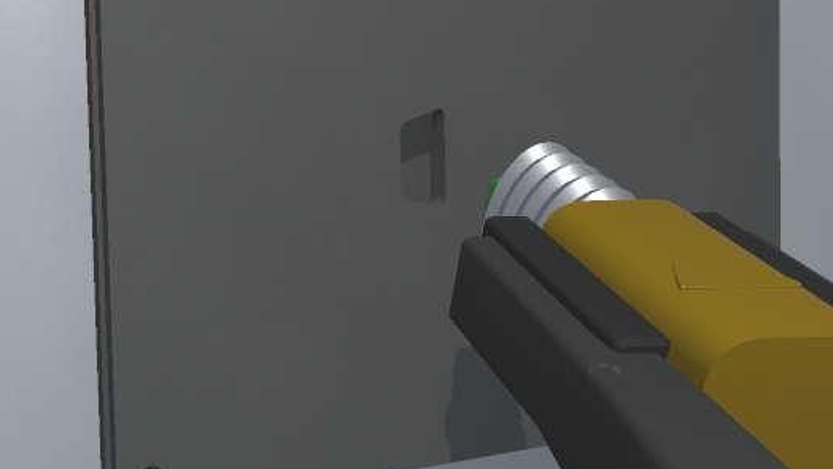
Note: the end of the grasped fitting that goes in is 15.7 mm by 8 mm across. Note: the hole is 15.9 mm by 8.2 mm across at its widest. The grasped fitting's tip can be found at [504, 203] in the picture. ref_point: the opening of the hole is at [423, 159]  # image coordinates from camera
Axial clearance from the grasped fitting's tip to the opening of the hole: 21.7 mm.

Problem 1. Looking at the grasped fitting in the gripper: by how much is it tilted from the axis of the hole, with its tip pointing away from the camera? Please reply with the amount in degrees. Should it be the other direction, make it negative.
5
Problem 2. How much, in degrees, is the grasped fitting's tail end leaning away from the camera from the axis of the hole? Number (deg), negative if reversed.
-5
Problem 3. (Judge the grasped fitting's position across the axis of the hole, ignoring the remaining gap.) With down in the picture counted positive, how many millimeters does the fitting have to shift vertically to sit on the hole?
-2.8 mm
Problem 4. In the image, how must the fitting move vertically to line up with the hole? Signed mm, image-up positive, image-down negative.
+2.8 mm
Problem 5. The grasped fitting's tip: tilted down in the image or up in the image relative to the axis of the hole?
up
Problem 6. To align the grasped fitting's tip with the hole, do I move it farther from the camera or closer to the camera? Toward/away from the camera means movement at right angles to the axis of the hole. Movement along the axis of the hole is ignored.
farther
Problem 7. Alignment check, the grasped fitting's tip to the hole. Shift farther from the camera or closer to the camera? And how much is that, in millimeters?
farther, 3.9 mm
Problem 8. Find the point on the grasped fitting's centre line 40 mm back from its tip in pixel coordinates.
[774, 441]
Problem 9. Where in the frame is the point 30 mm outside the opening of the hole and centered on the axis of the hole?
[587, 206]
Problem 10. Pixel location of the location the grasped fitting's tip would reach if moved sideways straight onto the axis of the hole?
[533, 191]
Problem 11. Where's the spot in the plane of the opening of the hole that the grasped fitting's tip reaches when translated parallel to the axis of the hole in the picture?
[398, 169]
